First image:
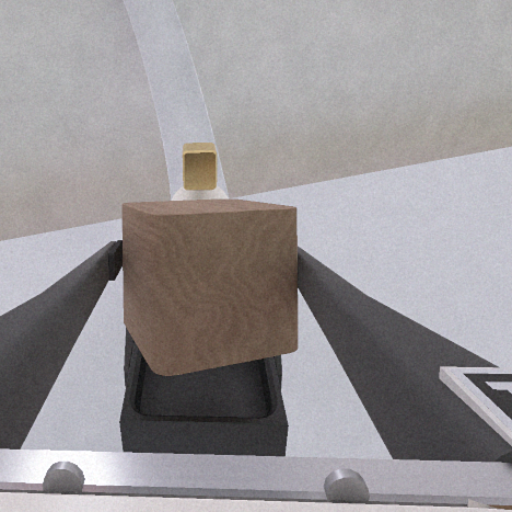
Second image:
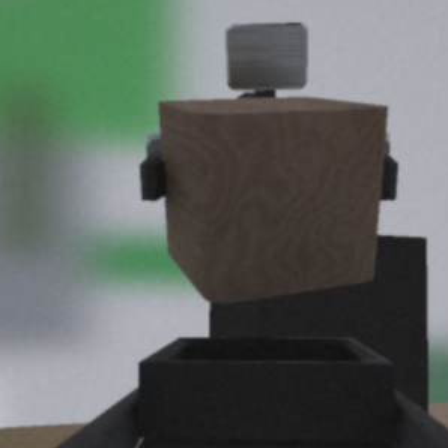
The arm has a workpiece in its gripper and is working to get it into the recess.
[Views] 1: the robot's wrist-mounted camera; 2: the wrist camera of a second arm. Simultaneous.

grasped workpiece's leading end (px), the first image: (203, 332)
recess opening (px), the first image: (202, 355)
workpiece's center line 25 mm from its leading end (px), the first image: (202, 271)
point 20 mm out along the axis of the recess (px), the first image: (201, 321)
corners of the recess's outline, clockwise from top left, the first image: (148, 312), (256, 313), (275, 414), (131, 411)
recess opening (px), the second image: (265, 347)
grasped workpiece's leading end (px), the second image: (264, 263)
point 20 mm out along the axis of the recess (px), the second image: (265, 284)
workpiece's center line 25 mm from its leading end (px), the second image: (264, 190)
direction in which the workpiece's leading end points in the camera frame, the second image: [0.01, 0.92, 0.38]
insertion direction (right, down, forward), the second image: [0.00, 1.00, 0.01]
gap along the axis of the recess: 27.1 mm
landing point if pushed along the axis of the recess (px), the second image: (264, 342)
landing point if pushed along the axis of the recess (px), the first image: (203, 381)
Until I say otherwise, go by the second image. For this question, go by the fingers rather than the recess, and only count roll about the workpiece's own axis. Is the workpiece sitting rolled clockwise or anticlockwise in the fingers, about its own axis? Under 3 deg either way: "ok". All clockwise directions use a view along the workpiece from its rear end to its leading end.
anticlockwise
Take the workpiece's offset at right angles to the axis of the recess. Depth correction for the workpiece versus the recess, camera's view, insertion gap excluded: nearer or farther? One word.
nearer
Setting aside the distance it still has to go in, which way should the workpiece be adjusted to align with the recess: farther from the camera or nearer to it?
Nearer
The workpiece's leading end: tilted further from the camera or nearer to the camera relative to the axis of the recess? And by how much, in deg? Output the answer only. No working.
further, 21.9 deg
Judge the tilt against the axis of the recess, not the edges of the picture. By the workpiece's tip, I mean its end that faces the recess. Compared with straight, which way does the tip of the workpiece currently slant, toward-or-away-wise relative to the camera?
Away from the camera
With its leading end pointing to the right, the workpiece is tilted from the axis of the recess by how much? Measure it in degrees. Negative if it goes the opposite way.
-0.1
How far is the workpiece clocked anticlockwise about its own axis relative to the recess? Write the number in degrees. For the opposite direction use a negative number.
22.6
